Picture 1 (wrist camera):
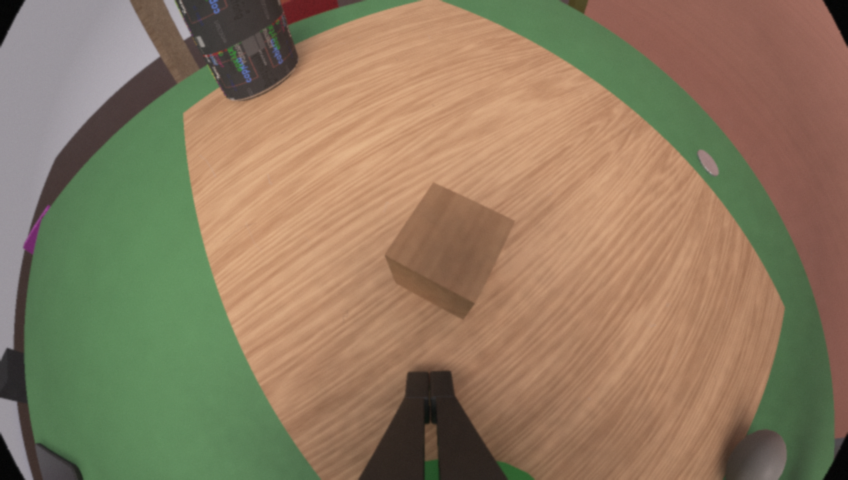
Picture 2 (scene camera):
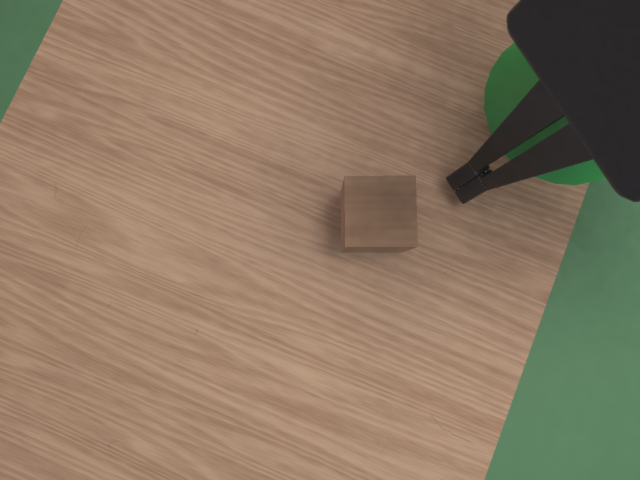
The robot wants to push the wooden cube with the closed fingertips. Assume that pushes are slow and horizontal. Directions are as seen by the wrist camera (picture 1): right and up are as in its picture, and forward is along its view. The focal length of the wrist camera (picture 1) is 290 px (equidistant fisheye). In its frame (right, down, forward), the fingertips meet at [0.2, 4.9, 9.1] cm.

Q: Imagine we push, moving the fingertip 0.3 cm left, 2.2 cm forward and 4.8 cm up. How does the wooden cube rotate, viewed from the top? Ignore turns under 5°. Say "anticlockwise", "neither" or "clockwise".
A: clockwise

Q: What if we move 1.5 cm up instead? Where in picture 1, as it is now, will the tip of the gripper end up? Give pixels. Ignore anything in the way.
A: [429, 346]

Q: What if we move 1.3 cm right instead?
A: [467, 383]
